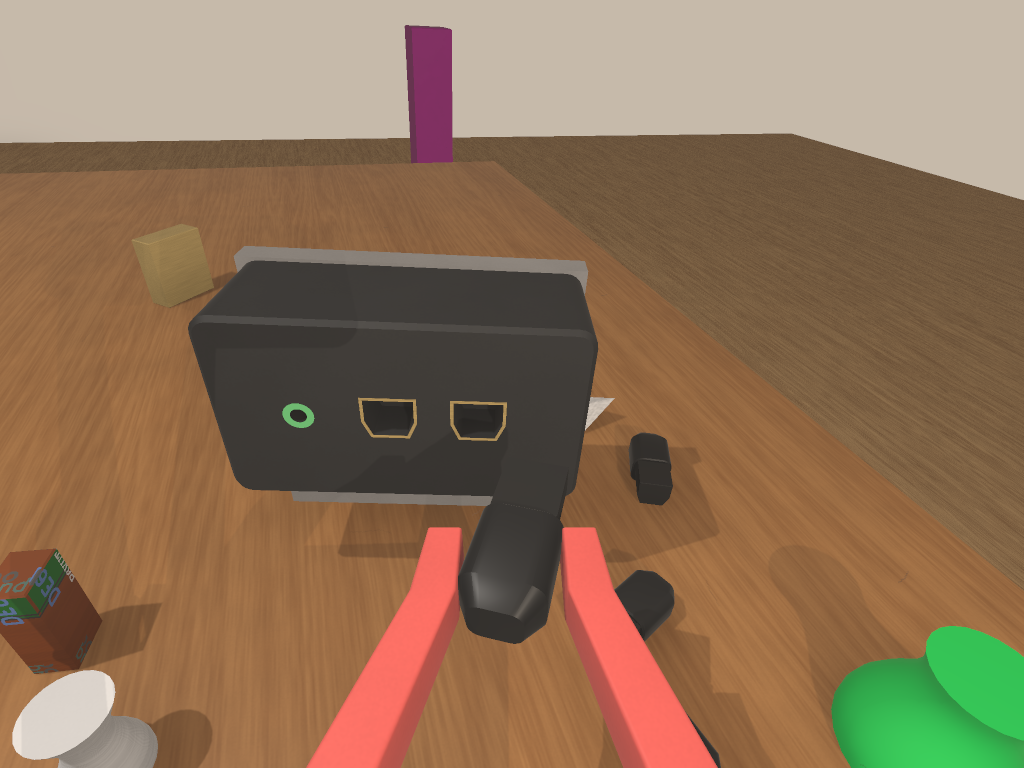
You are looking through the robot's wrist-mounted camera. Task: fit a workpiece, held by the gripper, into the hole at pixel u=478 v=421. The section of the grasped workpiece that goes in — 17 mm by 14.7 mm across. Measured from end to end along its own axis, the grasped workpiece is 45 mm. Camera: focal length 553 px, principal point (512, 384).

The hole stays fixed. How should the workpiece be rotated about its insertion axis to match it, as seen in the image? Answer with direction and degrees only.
clockwise 3 degrees

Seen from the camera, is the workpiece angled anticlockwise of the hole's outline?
Yes

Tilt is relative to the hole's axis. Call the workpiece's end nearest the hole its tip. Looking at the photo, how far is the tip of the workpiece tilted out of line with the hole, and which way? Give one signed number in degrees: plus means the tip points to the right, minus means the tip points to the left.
15°

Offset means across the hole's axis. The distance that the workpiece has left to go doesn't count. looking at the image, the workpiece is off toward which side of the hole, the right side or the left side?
the right side

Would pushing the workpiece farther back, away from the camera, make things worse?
No

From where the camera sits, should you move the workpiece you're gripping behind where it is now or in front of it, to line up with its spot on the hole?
Behind

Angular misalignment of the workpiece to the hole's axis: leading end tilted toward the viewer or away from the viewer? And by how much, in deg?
1° toward

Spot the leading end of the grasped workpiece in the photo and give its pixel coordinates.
(537, 480)

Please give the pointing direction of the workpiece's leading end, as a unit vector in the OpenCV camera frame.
[0.24, -0.57, 0.78]

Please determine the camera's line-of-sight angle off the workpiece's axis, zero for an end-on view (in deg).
47

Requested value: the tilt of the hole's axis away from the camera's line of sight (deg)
39

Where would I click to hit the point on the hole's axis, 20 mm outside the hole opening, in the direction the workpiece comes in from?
(476, 459)

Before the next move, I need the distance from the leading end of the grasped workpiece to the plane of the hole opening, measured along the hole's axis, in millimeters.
44

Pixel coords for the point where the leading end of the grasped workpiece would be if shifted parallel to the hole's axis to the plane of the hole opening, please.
(530, 389)

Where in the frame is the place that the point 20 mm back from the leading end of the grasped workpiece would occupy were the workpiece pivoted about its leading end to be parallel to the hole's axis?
(541, 537)
